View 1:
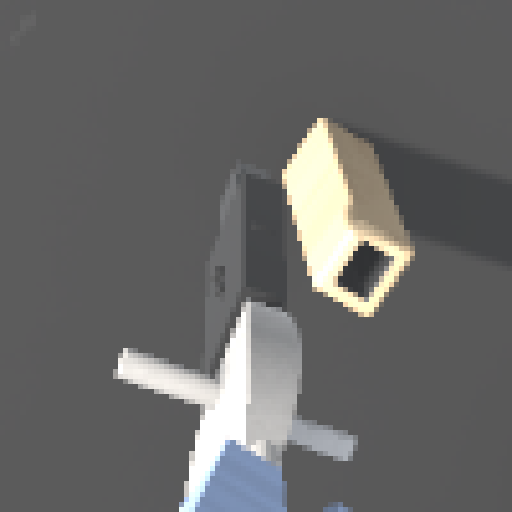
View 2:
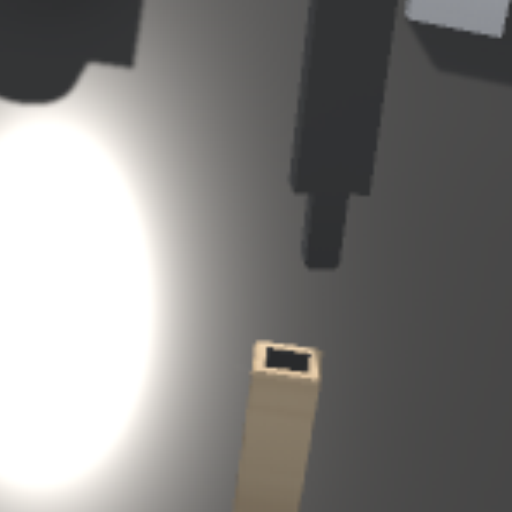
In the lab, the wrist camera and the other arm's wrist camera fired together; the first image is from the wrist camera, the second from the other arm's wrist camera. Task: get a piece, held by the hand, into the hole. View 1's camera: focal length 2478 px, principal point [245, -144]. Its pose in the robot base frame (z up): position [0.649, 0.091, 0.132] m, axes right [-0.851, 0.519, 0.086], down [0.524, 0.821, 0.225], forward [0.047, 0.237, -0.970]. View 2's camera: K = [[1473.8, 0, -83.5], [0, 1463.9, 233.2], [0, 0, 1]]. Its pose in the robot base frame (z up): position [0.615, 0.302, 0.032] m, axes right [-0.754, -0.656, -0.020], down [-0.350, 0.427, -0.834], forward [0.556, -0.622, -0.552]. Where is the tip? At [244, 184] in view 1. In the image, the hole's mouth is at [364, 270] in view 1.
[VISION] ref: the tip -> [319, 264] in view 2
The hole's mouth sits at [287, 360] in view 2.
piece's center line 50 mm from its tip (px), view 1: [244, 433]
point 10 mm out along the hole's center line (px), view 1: [380, 316]
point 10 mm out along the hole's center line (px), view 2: [298, 287]
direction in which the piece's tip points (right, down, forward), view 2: [0.02, 0.88, 0.47]
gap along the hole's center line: 3.7 mm
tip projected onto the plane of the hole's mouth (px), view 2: [315, 289]
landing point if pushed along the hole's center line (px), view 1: [241, 169]
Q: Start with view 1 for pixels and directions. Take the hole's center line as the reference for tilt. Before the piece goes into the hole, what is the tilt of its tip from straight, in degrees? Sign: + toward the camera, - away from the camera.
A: -2.9°
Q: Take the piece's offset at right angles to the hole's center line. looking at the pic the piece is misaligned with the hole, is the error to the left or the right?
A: to the left
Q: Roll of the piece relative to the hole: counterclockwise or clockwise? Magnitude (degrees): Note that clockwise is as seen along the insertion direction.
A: Hard to tell from this view: somewhere between 1.0° clockwise and 27.0° counterclockwise. I'd look again from closer, or from another side.
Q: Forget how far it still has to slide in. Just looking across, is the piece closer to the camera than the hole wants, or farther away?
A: closer
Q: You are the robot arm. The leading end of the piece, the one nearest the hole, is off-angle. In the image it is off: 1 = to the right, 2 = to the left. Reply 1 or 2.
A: 1
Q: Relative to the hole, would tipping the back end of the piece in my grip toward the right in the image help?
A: Yes
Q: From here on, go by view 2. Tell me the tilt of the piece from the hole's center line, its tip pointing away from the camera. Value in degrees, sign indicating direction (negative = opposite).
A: -5.0
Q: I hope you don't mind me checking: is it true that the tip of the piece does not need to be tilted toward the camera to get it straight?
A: Yes
